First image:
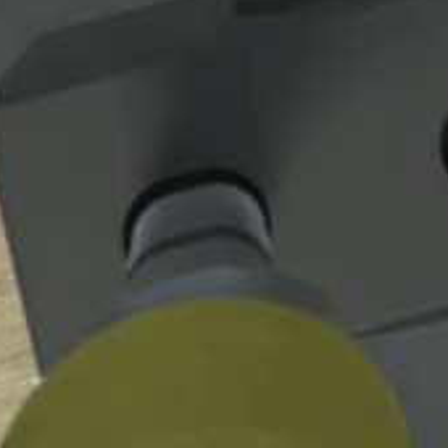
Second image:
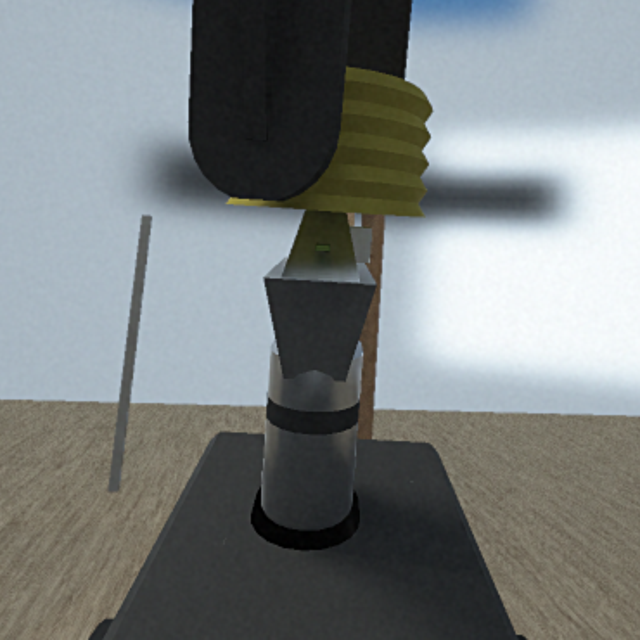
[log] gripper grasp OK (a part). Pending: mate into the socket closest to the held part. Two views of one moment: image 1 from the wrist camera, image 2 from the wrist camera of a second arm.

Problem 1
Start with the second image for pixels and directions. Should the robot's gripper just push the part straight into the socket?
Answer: Yes. It's lined up and straight, so guide it straight in.

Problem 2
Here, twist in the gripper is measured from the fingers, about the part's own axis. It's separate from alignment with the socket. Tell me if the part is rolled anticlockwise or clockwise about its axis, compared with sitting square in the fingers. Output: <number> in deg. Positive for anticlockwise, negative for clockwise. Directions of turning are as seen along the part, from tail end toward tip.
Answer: 17
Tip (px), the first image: (199, 236)
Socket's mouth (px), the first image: (196, 230)
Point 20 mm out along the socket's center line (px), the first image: (196, 299)
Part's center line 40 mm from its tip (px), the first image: (200, 409)
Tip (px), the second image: (307, 495)
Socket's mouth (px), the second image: (306, 505)
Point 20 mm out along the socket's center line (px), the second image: (314, 393)
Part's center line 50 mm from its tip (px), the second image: (326, 212)
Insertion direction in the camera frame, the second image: [-0.07, 1.00, 0.01]
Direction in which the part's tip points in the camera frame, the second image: [-0.07, 1.00, 0.01]
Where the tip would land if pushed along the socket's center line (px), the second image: (306, 507)
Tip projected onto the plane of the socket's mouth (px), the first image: (199, 230)

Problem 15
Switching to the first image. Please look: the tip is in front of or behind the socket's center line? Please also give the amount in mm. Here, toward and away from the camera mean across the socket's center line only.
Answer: In front, 0.1 mm

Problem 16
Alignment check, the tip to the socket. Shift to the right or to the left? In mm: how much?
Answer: Left, 0.4 mm

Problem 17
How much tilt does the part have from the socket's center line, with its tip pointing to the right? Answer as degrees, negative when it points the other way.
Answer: 0
